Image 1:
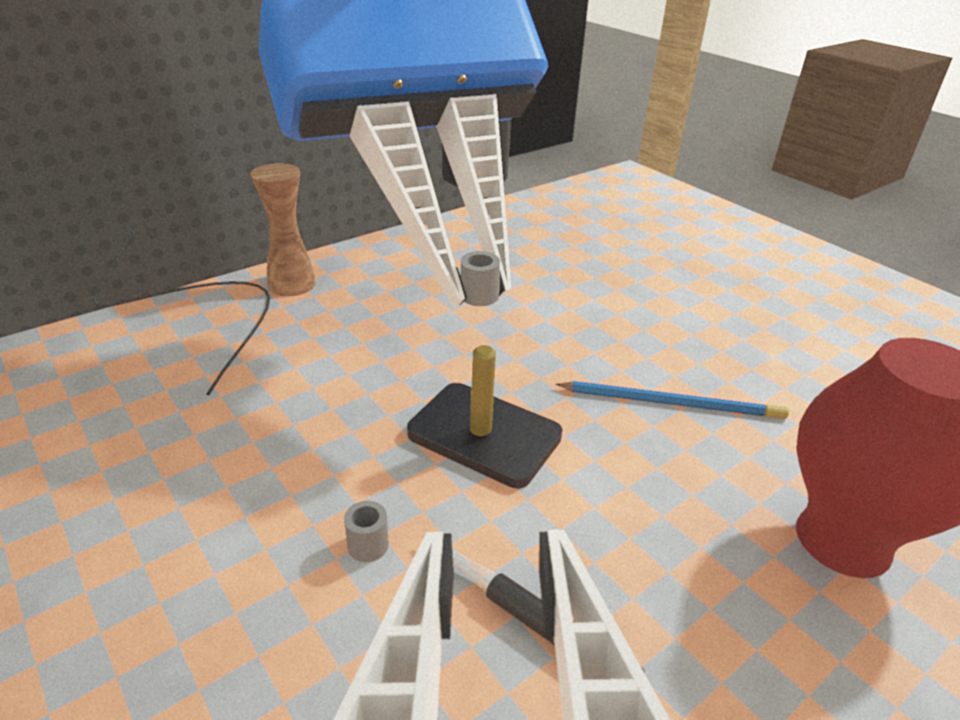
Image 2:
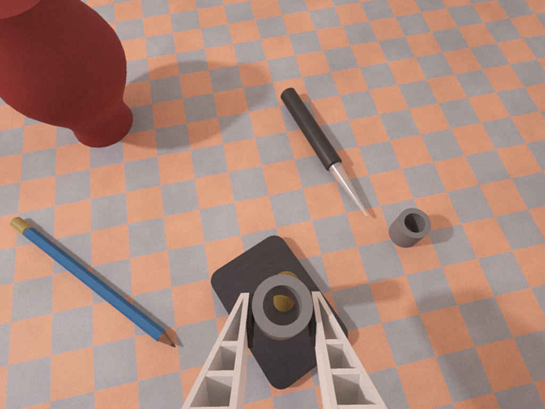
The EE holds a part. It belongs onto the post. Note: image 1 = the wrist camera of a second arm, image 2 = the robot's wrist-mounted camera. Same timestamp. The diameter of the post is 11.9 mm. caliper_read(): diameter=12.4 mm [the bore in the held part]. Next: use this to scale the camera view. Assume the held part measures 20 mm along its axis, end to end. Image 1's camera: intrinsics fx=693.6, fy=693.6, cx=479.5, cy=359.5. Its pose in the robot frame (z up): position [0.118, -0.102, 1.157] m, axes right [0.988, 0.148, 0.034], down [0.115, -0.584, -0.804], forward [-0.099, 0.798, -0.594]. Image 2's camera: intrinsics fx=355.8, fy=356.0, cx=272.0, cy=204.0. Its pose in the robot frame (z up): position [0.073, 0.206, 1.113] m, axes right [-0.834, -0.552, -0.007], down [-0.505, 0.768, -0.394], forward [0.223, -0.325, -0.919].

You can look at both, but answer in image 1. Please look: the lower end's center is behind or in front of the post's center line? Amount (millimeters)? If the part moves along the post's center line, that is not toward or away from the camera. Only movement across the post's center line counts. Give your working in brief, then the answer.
Lower end at [479, 296], post at [484, 349]
Gap along the axis ≈ 21.8 mm
Pushed straight on, it lands at [478, 332]
Its miss has a component of 16.2 px away from the viewer
Scale that way ≈ 1.12 px/mm
Offset = 16.2 / 1.12 = 14.5 mm
Answer: Behind, 14.5 mm

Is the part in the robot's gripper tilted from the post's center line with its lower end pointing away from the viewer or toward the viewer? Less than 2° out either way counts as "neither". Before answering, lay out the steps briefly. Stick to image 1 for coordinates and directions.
Lower end at [479, 296]
20 mm back along its center line: [480, 261]
If it were straight, that would be at [481, 260]
The difference has a component of 0.2 px toward the viewer
At about 1.0 px/mm, that's 0.2 / 1.0 = 0.2 mm
Its tail end leans asin(0.2 / 20) = 1° that way, so its lower end points away from the viewer
Answer: neither

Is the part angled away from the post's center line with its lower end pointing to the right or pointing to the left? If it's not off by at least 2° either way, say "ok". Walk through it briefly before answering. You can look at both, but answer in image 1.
Lower end at [479, 296]
20 mm back along its center line: [480, 261]
If it were straight, that would be at [481, 260]
The difference has a component of 0.9 px to the left
At about 2.08 px/mm, that's 0.9 / 2.08 = 0.4 mm
Its tail end leans asin(0.4 / 20) = 1° that way, so its lower end points to the right
Answer: ok

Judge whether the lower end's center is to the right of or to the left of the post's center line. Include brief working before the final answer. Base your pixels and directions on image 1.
Lower end at [479, 296], post at [484, 349]
Gap along the axis ≈ 21.8 mm
Pushed straight on, it lands at [478, 332]
Its miss has a component of 7.0 px to the left
Scale that way ≈ 1.97 px/mm
Offset = 7.0 / 1.97 = 3.6 mm
Answer: Left
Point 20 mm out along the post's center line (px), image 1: [486, 315]
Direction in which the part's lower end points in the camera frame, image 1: [-0.01, 0.80, 0.60]
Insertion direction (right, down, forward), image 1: [-0.03, 0.80, 0.59]
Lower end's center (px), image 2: [280, 312]
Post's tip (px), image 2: [286, 283]
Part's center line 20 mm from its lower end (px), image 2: [282, 305]
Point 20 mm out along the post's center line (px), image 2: [288, 273]
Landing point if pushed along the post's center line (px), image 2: [279, 318]

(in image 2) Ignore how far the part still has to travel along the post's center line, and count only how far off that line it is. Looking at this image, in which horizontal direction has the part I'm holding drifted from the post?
To the left.

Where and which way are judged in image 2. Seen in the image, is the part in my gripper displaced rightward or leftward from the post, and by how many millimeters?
Leftward, 3.3 mm
